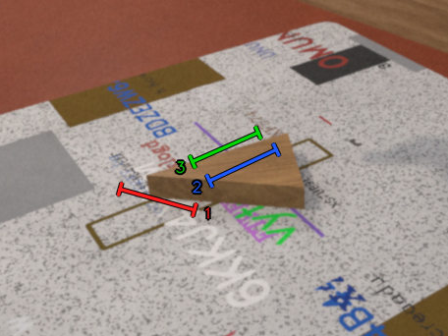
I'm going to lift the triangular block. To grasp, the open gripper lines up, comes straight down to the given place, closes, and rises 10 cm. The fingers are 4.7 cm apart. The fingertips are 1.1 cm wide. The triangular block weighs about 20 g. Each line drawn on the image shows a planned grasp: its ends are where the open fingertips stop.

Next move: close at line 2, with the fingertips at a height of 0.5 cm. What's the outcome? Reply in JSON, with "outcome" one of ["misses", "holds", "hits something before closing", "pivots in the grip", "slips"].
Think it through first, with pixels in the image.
Open fingertips: (209, 180) and (276, 149)
Way in: a finger hits the triangular block at (278, 136).
Answer: {"outcome": "hits something before closing"}
